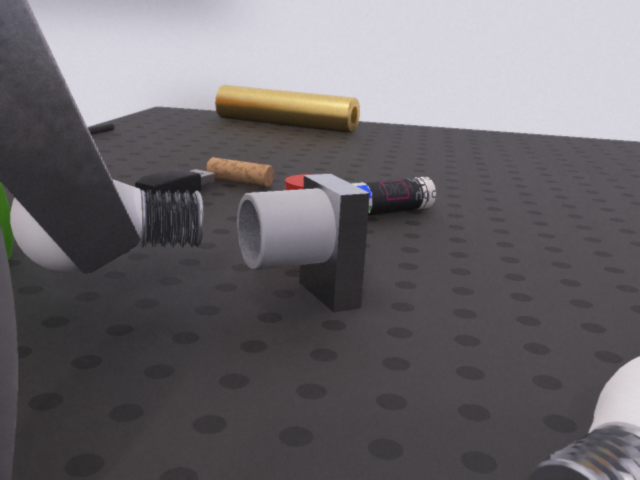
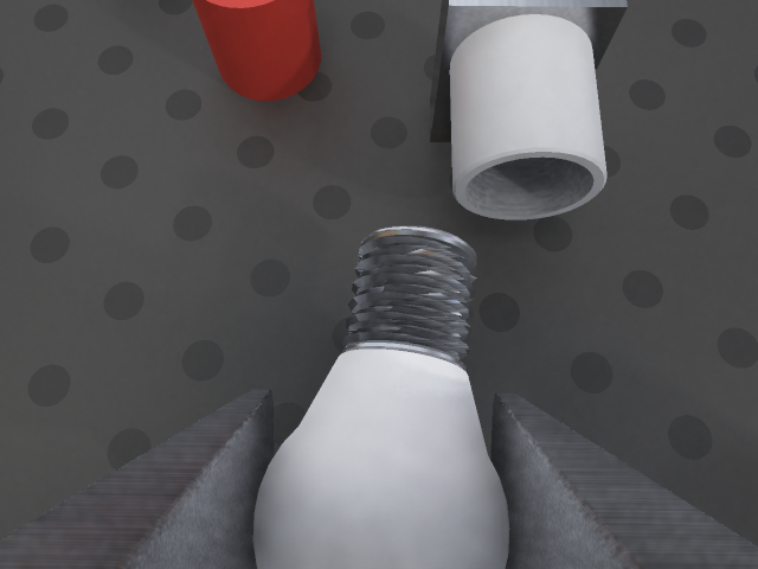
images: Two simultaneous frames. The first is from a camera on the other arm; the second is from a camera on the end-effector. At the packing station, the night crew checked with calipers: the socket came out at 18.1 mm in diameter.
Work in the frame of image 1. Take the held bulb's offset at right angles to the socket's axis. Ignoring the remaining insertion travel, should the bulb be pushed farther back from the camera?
No.
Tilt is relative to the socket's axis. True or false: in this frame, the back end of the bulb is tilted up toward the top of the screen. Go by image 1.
True
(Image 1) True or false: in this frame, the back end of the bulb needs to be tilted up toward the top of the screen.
False
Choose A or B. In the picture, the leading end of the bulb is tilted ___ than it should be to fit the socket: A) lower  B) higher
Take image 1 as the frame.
A
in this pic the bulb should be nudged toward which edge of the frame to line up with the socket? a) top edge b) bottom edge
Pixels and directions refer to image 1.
b
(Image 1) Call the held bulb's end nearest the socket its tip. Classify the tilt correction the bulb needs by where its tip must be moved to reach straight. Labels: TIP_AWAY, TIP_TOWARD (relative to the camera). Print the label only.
TIP_AWAY
